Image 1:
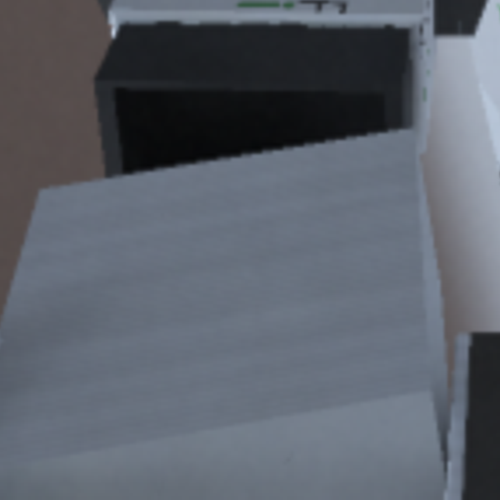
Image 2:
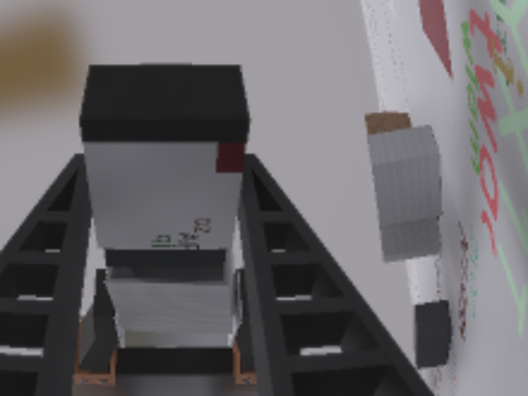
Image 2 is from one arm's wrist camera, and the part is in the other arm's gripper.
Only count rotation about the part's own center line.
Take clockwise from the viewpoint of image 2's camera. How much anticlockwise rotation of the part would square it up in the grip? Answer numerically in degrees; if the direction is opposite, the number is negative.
6.6
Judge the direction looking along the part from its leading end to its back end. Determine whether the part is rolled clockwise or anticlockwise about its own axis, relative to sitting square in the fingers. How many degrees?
6.6° clockwise
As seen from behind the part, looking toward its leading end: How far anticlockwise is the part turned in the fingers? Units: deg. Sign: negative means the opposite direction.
6.6
